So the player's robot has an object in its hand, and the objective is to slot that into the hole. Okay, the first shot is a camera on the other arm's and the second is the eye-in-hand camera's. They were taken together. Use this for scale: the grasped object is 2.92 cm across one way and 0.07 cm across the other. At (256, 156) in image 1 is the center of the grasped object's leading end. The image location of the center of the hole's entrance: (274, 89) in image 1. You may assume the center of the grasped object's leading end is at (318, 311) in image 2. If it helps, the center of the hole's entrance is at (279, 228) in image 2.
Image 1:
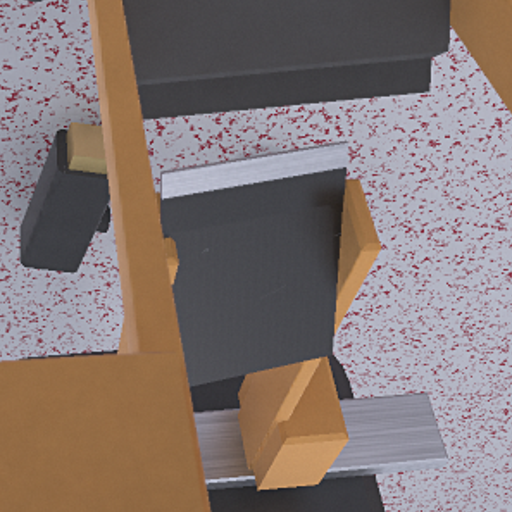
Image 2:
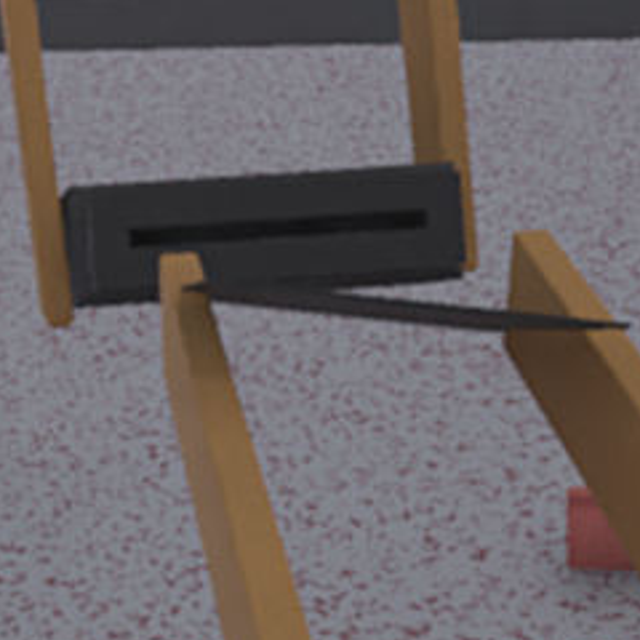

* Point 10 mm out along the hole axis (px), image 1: (274, 156)
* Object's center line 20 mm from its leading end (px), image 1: (251, 275)
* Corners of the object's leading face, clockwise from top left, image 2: (166, 291), (470, 324), (469, 332), (165, 299)
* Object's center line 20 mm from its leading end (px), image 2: (365, 308)
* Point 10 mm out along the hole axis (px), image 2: (300, 221)
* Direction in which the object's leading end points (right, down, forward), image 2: [-0.02, 0.03, 1.00]
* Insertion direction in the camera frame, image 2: [-0.06, 0.03, 1.00]
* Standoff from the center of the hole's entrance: 14.9 mm
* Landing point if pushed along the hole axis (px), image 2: (285, 315)
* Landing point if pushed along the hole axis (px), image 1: (256, 62)

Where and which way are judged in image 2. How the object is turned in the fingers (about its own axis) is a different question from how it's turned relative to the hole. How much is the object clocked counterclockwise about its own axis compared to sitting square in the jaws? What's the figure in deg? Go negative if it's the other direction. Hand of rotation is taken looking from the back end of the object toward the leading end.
-10

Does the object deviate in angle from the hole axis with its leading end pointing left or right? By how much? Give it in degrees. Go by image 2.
2 degrees right

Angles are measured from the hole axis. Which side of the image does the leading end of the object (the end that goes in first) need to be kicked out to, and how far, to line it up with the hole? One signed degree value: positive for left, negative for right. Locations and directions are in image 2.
2°

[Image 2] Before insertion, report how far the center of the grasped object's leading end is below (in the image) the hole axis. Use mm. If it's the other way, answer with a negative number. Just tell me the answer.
8.7

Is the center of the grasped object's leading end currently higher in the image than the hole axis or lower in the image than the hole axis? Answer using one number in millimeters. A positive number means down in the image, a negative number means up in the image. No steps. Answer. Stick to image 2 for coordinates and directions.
8.7

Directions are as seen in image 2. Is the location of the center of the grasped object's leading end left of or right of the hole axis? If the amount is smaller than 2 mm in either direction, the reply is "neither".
neither

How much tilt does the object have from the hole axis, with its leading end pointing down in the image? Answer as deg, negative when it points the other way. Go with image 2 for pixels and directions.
0

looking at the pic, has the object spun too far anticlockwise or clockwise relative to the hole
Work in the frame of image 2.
clockwise

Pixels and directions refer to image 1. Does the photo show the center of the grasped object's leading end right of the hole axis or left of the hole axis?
Left

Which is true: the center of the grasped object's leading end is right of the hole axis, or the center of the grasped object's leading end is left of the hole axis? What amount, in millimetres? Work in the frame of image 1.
2.5 mm left

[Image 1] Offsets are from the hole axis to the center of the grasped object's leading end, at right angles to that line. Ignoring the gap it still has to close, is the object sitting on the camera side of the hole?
No

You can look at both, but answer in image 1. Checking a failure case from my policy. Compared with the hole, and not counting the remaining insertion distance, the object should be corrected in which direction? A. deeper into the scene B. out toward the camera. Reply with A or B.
B
